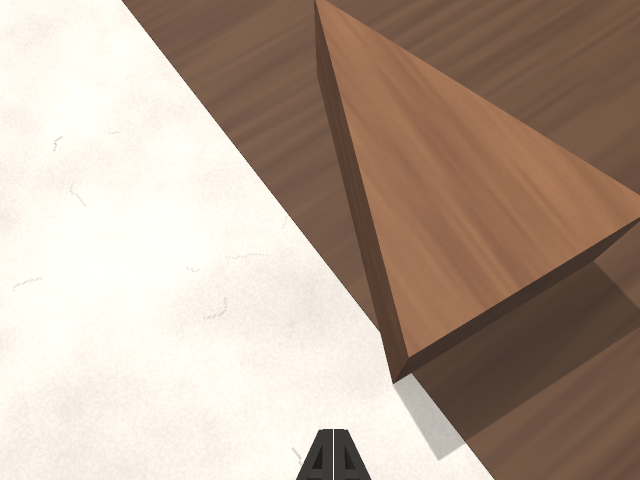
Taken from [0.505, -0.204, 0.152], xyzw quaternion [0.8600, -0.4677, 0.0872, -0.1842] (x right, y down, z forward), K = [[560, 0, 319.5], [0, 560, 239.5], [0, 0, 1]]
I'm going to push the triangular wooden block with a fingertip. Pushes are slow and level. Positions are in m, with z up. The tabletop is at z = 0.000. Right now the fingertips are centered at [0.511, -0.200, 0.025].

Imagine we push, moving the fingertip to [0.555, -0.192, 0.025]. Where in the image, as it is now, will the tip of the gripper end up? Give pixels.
[403, 264]

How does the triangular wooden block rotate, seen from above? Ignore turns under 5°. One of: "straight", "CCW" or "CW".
CCW
